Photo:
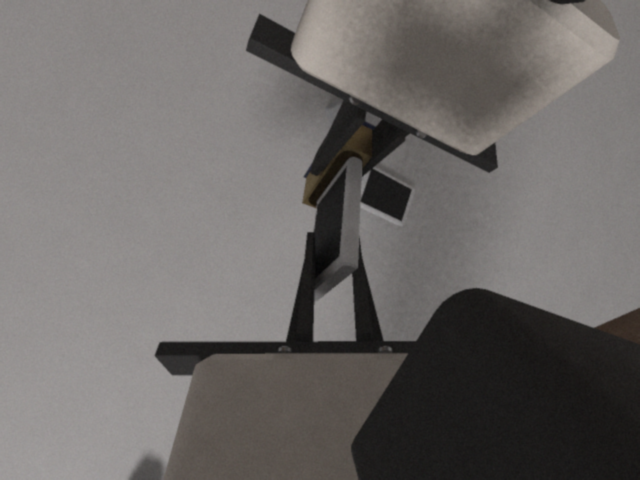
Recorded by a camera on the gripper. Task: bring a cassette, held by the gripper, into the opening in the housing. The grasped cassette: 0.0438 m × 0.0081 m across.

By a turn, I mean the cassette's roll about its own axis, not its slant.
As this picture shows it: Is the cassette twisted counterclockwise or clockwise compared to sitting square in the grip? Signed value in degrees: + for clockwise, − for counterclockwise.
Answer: +28
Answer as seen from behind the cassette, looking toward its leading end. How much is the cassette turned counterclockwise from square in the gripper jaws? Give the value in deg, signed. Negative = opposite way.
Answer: -28
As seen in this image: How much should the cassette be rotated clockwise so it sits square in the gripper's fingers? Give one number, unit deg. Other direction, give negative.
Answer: -28
